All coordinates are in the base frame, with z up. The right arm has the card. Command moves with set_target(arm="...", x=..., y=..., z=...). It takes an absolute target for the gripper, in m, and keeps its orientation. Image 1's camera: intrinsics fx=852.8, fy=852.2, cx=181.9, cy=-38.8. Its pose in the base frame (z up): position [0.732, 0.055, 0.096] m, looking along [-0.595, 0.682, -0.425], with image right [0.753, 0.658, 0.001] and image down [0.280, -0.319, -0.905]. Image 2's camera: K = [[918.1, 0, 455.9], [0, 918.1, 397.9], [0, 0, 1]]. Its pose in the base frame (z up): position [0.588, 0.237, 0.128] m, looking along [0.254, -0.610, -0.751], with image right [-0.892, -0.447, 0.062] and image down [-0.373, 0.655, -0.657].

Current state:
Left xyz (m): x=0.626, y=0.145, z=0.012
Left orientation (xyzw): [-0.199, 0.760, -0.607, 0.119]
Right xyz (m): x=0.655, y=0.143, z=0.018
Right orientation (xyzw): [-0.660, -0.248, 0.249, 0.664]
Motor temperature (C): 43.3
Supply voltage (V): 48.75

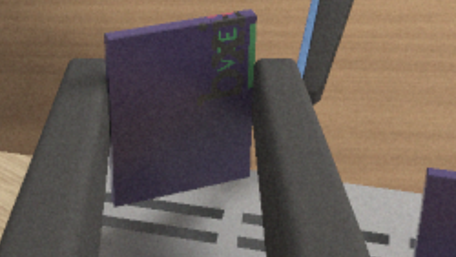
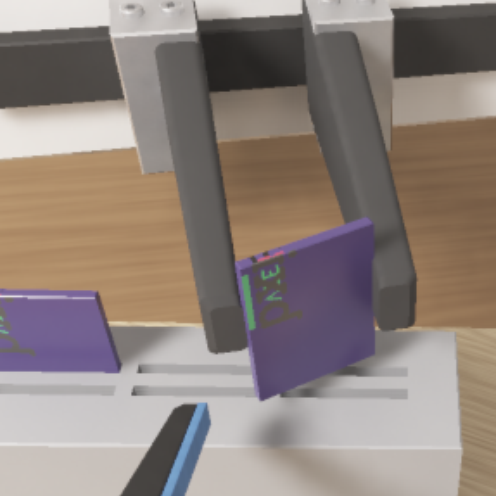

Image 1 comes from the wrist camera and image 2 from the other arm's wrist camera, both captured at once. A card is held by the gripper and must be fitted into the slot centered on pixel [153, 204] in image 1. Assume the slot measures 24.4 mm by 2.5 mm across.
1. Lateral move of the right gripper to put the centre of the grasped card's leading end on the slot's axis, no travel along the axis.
set_target(arm="right", x=0.650, y=0.141, z=0.018)
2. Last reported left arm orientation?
[-0.199, 0.760, -0.607, 0.119]
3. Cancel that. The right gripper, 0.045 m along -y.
set_target(arm="right", x=0.655, y=0.098, z=0.018)
